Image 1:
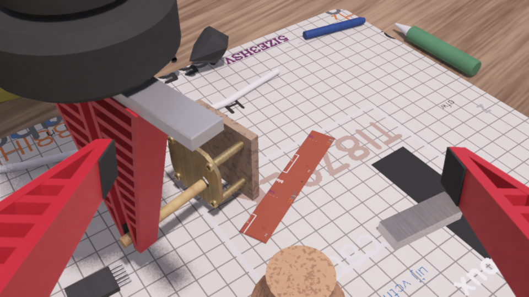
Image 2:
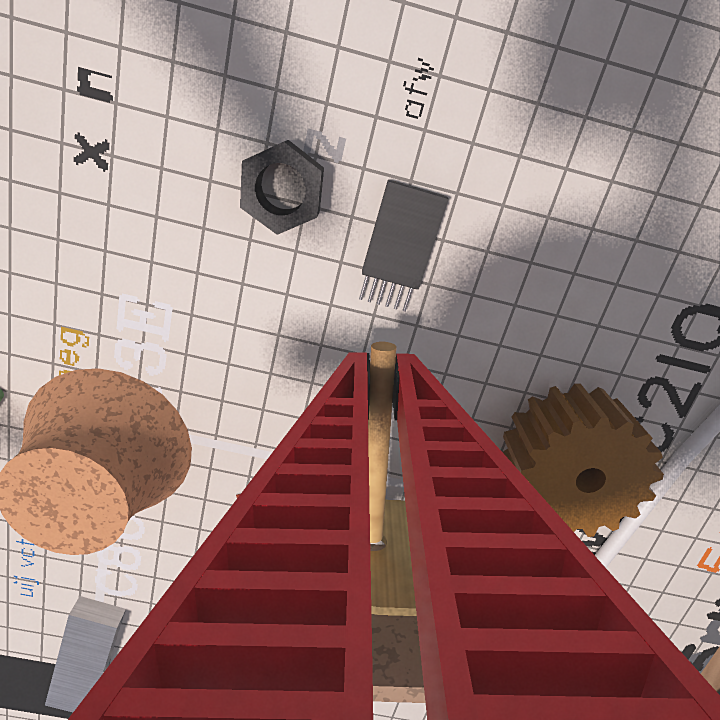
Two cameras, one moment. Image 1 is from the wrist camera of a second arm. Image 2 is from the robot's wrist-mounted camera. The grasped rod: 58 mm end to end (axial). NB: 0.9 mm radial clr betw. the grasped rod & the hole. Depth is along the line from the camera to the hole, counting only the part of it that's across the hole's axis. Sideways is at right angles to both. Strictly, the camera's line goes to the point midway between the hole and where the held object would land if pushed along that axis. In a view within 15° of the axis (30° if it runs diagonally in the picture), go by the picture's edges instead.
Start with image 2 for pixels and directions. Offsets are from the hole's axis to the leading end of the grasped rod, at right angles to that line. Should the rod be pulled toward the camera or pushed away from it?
pulled
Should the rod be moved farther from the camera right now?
No
